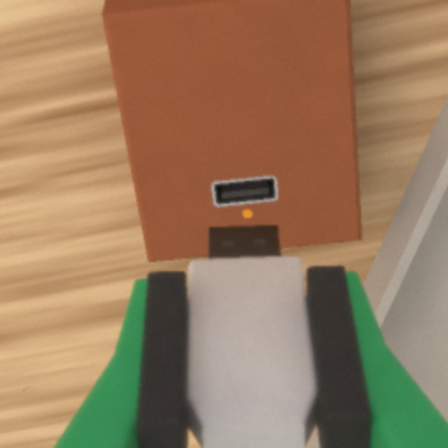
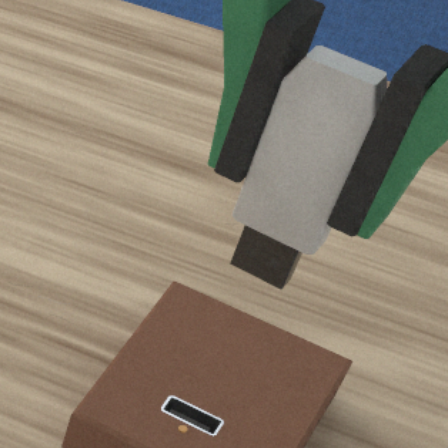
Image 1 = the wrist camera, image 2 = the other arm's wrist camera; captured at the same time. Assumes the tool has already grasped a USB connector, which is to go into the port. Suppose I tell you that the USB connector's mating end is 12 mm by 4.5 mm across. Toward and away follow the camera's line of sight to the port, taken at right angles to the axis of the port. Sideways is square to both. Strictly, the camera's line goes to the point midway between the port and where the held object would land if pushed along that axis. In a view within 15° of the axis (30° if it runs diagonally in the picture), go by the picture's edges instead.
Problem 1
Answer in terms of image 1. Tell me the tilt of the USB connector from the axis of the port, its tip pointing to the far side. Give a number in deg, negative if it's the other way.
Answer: 0
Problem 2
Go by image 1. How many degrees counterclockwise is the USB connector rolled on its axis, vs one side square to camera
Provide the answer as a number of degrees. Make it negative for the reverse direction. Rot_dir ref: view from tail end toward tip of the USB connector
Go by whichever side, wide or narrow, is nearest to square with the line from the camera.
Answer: -1
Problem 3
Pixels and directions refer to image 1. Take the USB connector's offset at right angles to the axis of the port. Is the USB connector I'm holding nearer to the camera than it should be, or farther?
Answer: It's nearer than it should be.
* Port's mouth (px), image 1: [244, 191]
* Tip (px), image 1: [243, 236]
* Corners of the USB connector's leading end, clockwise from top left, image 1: [208, 226], [278, 223], [278, 246], [209, 248]
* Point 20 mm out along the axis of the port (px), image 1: [247, 243]
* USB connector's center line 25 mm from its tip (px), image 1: [247, 322]
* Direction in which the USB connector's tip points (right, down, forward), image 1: [-0.03, -0.58, 0.82]
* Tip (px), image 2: [259, 271]
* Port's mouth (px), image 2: [192, 415]
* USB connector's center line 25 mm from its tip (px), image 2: [298, 179]
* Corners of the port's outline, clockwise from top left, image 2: [171, 397], [221, 421], [213, 434], [162, 409]
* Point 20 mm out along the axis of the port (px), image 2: [216, 355]
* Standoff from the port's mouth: 36 mm
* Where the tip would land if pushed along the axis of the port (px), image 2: [212, 385]
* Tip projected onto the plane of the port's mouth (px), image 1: [238, 140]
